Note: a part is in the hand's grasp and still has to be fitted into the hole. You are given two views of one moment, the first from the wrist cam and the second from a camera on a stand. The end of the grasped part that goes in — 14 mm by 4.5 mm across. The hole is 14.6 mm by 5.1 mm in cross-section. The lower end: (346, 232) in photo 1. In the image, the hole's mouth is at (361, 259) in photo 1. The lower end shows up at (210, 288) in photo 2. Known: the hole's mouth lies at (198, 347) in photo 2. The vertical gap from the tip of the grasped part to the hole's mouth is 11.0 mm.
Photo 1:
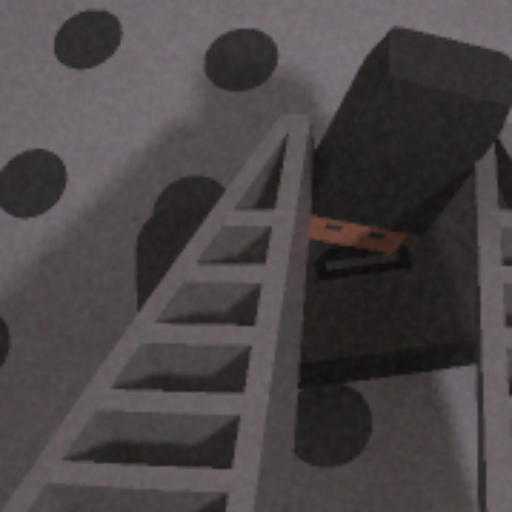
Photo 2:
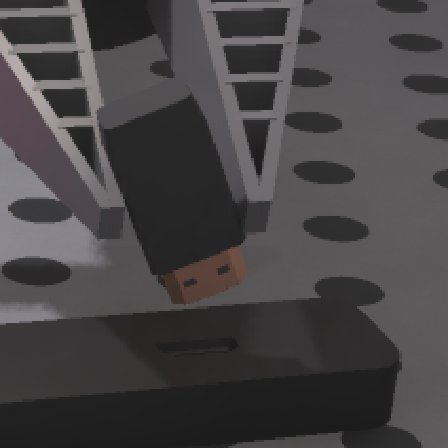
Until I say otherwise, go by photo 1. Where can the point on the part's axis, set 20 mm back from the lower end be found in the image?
(394, 156)

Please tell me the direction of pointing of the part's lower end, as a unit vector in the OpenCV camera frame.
[-0.37, 0.53, 0.76]

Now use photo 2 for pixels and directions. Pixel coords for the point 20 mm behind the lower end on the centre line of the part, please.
(177, 197)

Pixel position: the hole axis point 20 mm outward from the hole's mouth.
(210, 242)

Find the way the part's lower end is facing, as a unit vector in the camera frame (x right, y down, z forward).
[0.36, 0.72, 0.59]

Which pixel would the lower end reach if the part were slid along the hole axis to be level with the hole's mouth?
(204, 345)

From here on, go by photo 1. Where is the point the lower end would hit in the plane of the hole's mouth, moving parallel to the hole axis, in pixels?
(354, 262)

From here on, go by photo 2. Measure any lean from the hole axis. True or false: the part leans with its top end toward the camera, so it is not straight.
True

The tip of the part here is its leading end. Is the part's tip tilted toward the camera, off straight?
No.

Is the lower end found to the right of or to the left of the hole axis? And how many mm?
0.9 mm right

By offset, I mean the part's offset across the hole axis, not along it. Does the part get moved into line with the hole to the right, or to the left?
left

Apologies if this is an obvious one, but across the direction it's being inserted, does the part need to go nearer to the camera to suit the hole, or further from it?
nearer

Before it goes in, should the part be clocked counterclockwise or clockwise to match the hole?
counterclockwise

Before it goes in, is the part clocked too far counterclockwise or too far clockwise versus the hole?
clockwise

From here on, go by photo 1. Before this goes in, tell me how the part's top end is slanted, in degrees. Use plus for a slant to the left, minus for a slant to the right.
-25°
